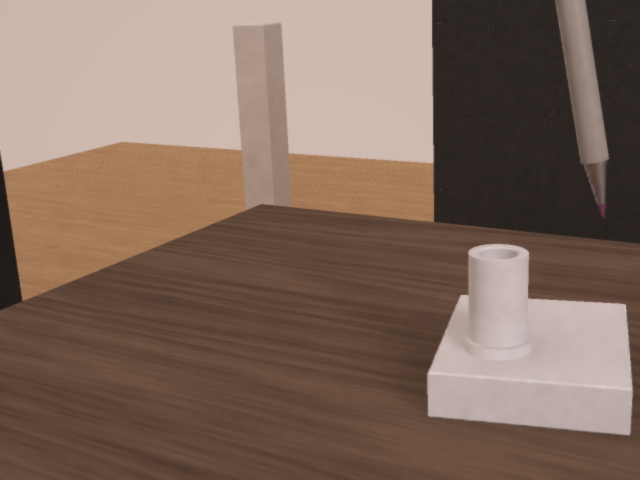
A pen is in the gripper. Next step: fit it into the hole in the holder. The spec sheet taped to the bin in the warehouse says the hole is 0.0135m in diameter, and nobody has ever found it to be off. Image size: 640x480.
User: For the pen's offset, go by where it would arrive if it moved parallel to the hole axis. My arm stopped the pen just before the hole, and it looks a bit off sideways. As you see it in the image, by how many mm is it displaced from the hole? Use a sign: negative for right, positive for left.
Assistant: -33.0 mm

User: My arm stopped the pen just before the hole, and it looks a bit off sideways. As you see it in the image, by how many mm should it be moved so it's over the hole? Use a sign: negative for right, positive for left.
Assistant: +33.0 mm

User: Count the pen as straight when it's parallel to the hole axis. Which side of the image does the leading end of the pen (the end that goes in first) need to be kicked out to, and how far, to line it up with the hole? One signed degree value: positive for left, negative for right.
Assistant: 10°

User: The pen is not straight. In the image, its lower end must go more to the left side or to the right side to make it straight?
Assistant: left

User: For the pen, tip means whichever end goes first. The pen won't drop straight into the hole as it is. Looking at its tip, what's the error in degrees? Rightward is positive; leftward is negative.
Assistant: +10°

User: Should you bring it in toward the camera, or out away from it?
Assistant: Out away from it

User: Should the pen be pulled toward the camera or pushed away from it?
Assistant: pushed
